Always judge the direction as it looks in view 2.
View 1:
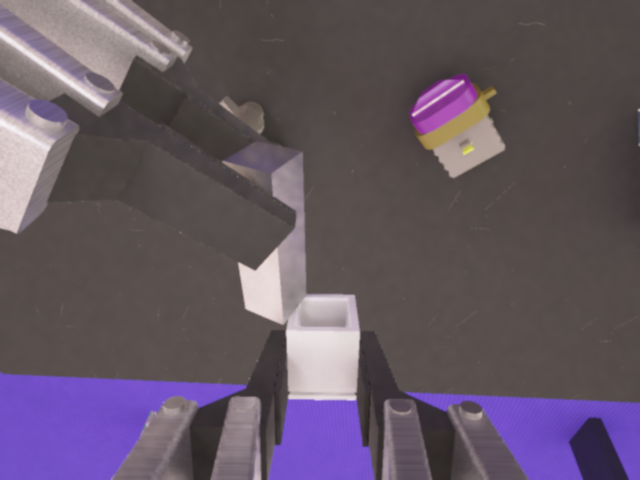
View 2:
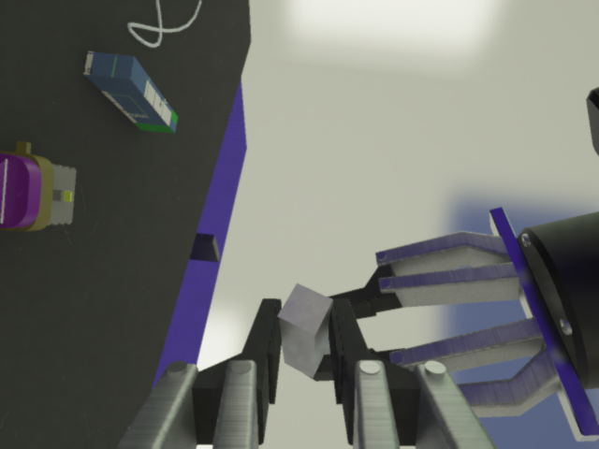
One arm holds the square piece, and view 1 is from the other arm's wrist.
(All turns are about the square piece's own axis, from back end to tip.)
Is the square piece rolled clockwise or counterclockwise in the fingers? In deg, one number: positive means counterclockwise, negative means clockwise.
-27.2

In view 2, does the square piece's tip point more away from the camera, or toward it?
Away
